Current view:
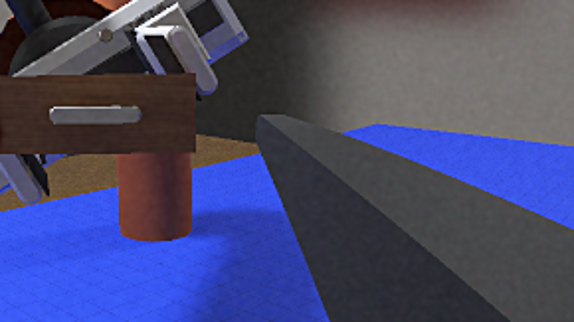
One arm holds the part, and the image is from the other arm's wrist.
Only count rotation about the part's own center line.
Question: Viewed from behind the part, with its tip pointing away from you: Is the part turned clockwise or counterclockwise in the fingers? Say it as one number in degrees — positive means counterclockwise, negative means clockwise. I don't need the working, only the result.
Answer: 31
